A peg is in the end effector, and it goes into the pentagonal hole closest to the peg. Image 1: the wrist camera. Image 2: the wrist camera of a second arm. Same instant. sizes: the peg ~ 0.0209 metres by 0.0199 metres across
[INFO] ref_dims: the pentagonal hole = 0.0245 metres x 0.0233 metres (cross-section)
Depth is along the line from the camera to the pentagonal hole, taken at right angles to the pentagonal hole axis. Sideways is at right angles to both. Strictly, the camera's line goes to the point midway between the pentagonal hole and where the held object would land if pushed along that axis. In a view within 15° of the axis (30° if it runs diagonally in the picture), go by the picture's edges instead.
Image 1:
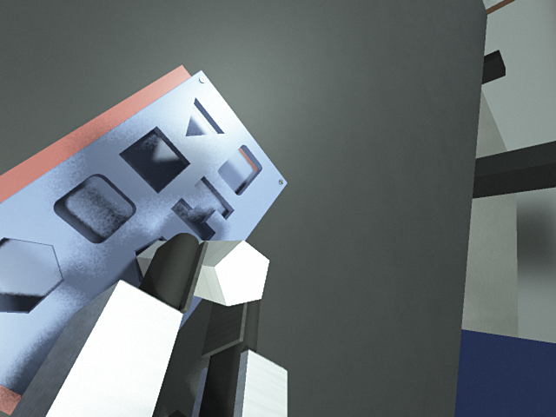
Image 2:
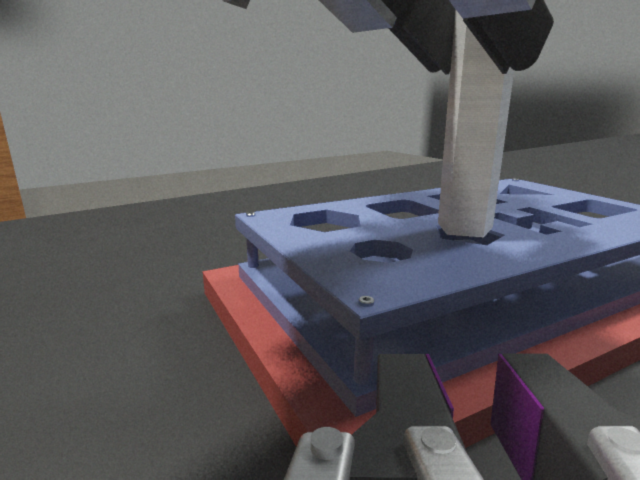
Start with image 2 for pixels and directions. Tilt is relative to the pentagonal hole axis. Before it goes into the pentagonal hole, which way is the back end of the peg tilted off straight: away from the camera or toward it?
The back end is tilted 3° toward the camera.

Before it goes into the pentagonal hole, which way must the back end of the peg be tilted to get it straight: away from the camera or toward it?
The back end must be tilted 3° away from the camera.

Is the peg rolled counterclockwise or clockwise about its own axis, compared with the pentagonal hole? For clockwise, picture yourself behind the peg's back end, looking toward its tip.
counterclockwise
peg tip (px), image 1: (157, 261)
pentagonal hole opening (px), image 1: (158, 261)
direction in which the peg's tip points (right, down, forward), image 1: [-0.66, 0.10, 0.75]
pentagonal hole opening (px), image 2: (467, 233)
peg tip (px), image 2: (464, 227)
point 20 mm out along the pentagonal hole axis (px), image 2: (474, 182)
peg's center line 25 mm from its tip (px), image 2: (471, 164)
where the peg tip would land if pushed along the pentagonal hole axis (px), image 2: (464, 232)
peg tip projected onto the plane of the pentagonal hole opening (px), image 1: (155, 261)
